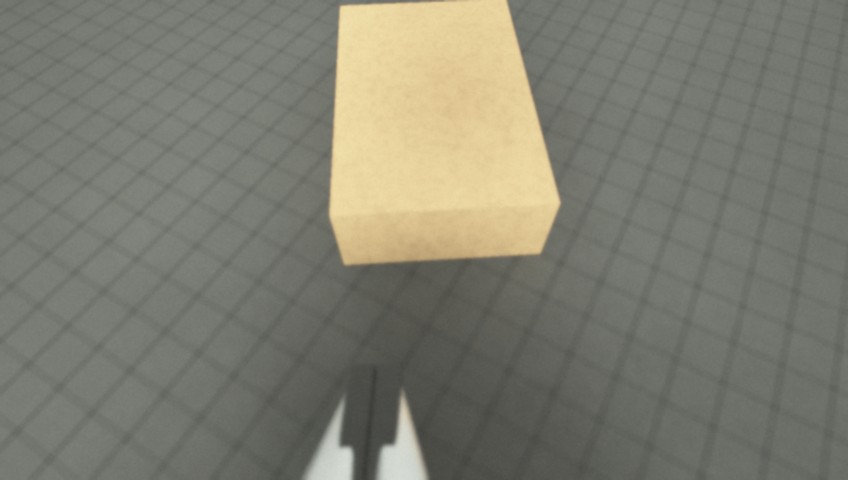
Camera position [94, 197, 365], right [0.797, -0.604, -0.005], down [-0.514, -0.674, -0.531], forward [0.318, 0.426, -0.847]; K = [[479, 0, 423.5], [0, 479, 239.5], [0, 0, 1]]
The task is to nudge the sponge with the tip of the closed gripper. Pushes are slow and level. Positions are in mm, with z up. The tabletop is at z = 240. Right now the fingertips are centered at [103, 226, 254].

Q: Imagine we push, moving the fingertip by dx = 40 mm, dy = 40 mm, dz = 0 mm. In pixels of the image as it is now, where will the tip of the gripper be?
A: [414, 196]

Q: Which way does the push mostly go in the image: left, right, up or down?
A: up

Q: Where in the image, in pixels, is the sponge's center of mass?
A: [432, 119]

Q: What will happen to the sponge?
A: It slides along with almost no turn.

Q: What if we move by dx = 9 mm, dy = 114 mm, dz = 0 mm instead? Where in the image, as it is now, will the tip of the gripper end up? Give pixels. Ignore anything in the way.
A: [209, 100]
